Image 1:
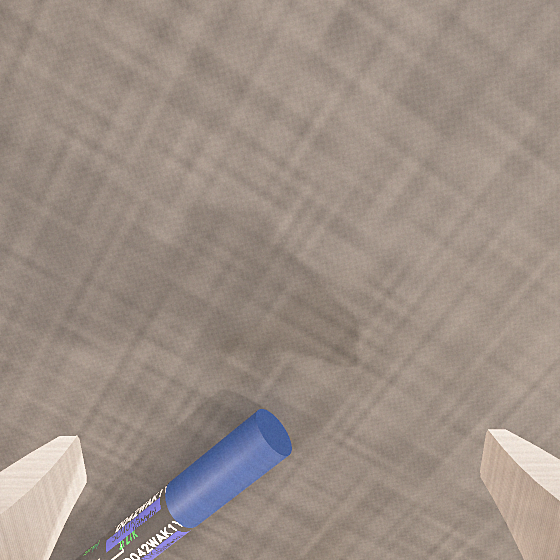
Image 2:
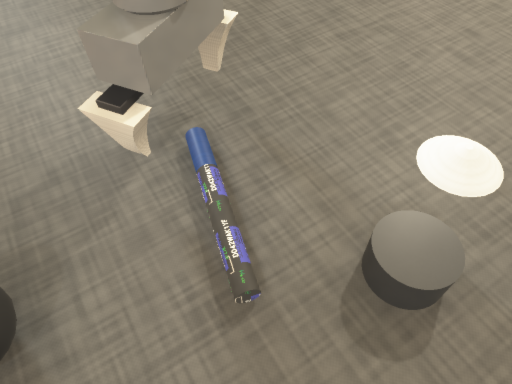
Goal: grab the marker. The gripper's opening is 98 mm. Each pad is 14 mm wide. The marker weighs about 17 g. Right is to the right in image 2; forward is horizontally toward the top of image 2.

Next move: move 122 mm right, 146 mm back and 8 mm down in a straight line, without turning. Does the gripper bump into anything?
Yes
